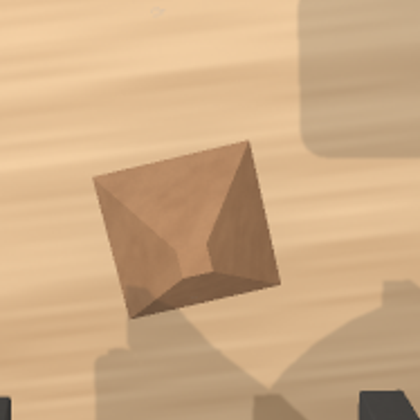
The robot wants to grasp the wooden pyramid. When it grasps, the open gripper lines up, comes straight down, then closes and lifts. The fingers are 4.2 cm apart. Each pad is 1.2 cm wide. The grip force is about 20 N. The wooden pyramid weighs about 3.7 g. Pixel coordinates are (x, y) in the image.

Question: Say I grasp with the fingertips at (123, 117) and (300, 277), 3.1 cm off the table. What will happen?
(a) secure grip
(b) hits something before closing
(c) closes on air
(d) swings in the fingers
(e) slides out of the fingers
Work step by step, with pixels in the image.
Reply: Way in: clear.
Between the pads: nothing. They close 2.0 cm short of it.
Answer: c
